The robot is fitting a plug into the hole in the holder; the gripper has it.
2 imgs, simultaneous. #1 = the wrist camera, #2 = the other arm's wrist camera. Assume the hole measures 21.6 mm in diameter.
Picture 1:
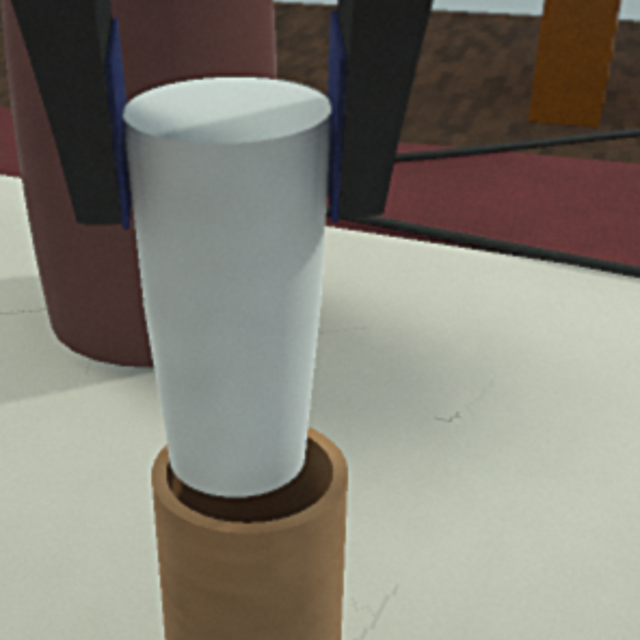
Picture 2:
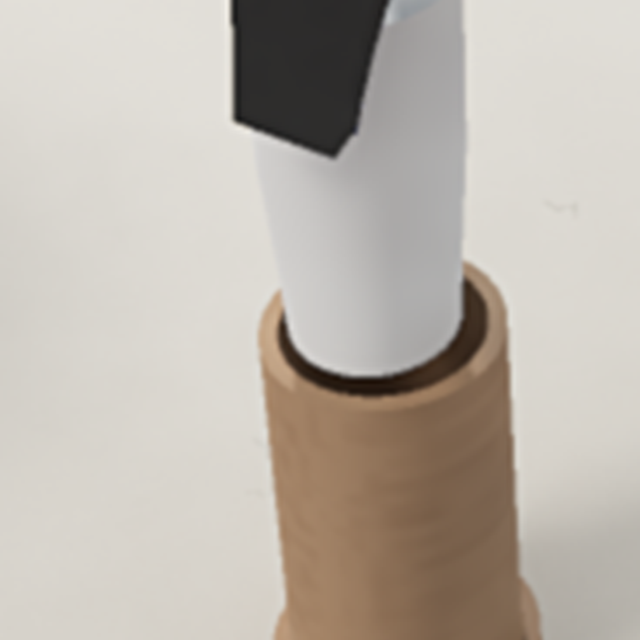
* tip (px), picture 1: (237, 455)
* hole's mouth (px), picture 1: (249, 470)
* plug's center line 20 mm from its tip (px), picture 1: (233, 317)
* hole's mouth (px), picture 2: (383, 325)
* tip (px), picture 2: (375, 317)
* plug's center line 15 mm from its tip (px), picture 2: (366, 205)
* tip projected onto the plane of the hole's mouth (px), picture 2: (376, 334)
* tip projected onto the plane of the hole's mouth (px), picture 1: (237, 469)
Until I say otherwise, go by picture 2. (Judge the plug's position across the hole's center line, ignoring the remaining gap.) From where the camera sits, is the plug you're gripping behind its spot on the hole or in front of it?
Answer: In front
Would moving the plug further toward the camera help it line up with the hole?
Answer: No
